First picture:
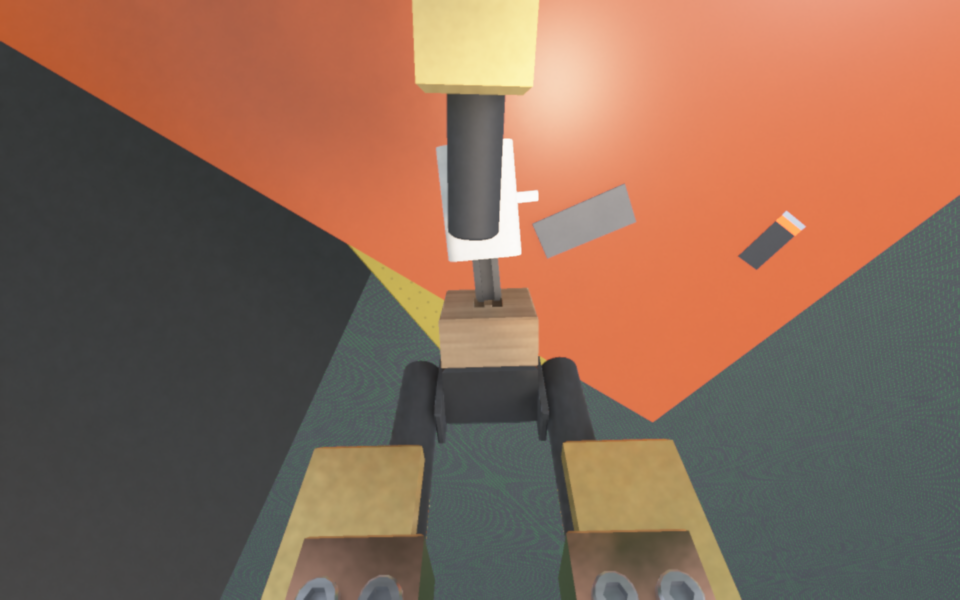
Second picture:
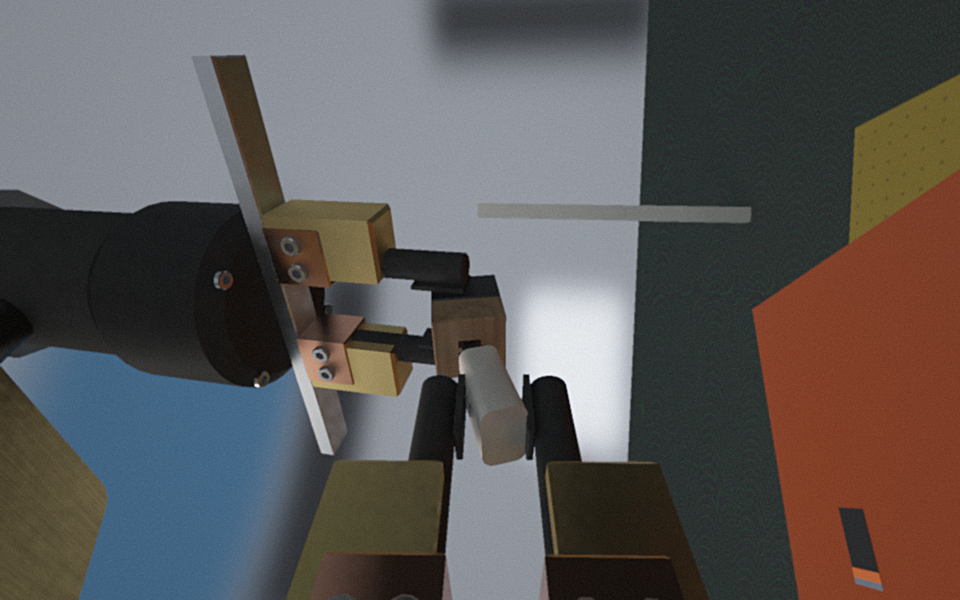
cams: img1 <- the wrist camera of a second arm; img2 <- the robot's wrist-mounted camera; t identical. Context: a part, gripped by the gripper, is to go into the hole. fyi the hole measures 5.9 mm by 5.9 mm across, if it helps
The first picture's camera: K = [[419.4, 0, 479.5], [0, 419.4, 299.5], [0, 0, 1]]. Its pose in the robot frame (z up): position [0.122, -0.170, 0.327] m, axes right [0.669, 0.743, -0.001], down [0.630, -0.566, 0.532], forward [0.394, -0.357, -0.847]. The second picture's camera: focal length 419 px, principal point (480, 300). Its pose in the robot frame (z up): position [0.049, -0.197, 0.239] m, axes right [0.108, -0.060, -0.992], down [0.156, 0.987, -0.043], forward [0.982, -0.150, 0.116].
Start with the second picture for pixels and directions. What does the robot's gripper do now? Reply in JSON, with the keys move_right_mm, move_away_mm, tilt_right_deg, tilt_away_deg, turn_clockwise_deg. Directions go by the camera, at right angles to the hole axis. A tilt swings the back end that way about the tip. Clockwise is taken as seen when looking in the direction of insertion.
{"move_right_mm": -0.2, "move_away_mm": -0.3, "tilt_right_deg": -8, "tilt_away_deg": 3, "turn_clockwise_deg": 0}
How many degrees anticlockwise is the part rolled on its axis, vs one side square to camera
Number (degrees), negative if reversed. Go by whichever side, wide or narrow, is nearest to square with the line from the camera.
-15
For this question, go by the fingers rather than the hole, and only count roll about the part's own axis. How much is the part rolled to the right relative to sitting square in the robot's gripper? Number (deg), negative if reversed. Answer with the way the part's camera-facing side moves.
-1
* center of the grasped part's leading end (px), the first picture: (489, 299)
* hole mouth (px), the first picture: (487, 302)
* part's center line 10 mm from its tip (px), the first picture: (484, 251)
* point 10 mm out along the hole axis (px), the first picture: (486, 255)
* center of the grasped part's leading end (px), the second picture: (471, 351)
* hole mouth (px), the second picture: (470, 349)
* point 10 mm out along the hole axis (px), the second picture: (473, 375)
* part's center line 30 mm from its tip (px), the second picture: (503, 435)
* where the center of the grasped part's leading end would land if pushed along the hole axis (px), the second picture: (471, 350)
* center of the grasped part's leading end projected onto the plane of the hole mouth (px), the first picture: (489, 301)
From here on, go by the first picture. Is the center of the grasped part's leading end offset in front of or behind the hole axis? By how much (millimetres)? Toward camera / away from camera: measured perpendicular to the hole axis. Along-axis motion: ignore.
behind, 0.2 mm
